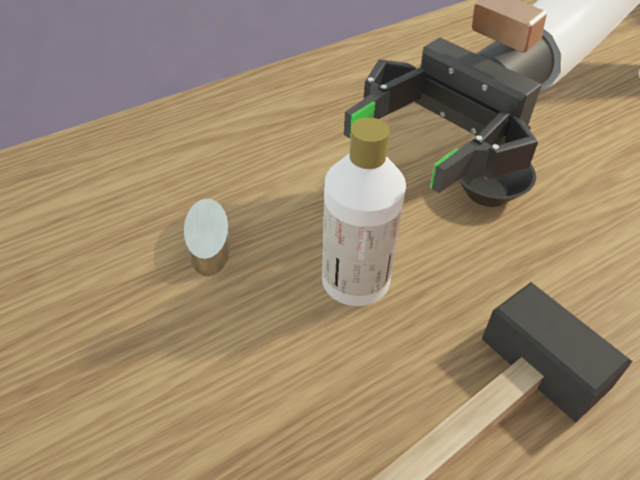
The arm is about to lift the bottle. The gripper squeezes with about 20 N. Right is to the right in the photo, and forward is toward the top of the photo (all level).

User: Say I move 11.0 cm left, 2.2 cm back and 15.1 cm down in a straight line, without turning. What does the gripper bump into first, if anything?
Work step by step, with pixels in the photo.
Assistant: Path of the gripper's tip: [390, 151] to [259, 289]
Height above the table: 13.6 cm to -1.5 cm
After 3.6 cm, a finger hits the bottle at [402, 196].
Answer: The bottle
